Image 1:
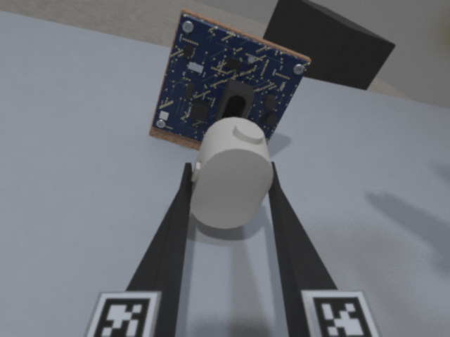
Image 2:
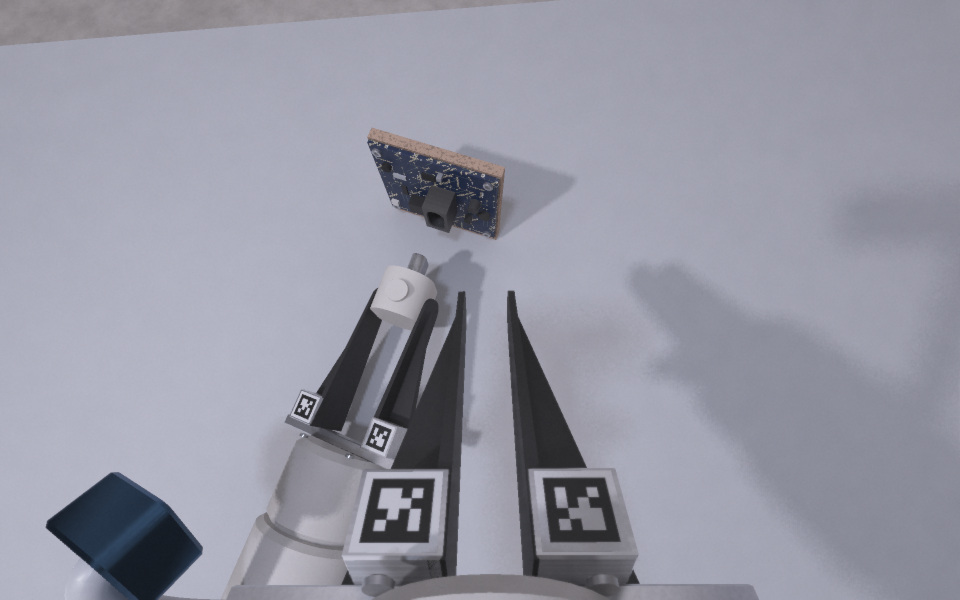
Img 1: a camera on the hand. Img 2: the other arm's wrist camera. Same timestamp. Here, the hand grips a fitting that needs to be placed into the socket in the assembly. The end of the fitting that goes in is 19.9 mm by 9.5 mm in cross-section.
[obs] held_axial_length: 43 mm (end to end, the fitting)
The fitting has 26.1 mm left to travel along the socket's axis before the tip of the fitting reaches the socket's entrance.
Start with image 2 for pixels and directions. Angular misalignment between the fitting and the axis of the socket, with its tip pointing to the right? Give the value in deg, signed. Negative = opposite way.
-2
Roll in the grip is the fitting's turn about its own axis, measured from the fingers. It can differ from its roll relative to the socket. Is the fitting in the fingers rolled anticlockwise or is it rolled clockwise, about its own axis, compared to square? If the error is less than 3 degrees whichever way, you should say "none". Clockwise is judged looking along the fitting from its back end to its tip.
clockwise
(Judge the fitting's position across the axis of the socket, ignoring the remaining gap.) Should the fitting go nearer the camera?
Yes
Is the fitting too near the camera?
No
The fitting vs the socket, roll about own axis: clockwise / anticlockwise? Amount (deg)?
anticlockwise, 1 degree
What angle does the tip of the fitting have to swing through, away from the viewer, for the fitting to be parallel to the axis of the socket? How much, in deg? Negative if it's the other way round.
0
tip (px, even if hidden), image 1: (227, 141)
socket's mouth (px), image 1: (233, 111)
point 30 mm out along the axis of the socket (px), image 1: (234, 136)
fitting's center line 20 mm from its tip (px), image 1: (229, 162)
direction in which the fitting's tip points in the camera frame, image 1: [-0.02, -0.59, 0.81]
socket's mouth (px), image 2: (435, 220)
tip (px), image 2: (420, 259)
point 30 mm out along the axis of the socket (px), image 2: (419, 261)
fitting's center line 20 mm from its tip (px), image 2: (410, 287)
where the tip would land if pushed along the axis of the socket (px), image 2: (435, 224)
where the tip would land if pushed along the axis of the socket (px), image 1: (227, 120)
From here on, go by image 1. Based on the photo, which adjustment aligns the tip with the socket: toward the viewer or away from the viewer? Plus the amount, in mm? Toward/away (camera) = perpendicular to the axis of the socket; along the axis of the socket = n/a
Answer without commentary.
toward, 5.6 mm
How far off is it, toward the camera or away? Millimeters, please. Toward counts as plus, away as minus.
-5.6 mm
